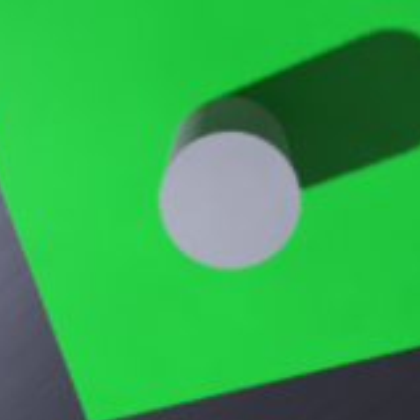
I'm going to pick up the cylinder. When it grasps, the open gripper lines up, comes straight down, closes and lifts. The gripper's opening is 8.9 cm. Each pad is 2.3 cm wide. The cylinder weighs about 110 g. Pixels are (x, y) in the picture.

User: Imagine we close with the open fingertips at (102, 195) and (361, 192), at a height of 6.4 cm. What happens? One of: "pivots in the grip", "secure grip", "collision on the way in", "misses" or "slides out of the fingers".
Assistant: secure grip
